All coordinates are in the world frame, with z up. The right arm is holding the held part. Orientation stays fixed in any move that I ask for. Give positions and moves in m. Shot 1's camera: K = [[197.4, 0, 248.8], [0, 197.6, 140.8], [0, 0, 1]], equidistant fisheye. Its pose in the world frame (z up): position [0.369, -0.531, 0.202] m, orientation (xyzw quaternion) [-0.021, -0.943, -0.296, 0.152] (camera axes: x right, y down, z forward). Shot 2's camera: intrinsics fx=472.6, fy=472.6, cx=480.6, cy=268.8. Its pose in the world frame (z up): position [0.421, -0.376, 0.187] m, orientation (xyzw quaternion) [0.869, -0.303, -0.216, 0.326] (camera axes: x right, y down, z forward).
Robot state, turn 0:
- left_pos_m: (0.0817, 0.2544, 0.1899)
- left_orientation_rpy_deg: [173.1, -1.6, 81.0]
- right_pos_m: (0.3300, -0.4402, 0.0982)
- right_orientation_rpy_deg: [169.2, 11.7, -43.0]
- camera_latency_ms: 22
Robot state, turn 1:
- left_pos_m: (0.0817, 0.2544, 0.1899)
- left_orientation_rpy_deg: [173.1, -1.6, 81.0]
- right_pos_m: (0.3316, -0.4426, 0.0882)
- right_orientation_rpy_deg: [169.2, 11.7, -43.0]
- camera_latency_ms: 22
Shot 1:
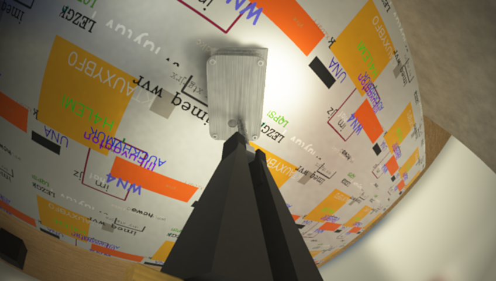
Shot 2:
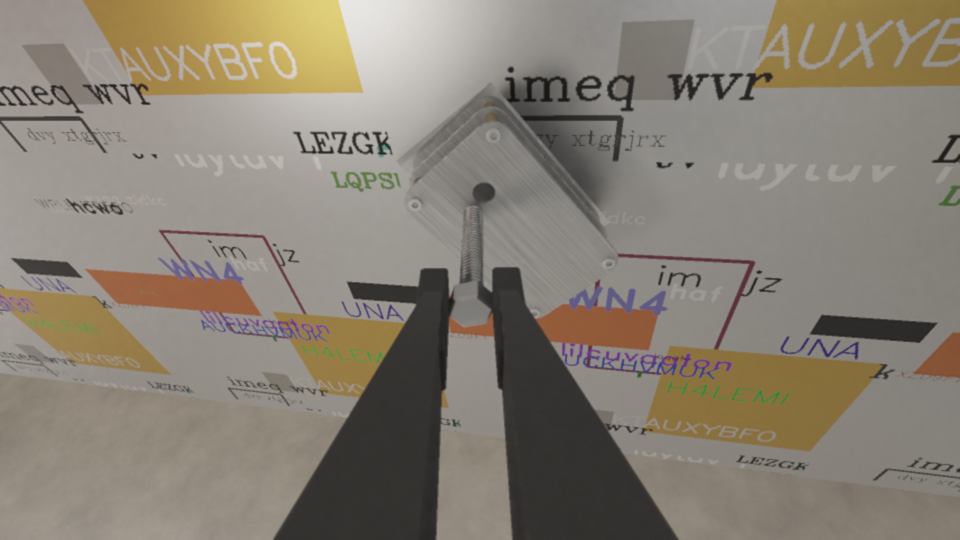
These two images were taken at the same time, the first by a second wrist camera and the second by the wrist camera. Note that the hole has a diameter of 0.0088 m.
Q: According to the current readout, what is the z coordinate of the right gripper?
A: 0.0882 m
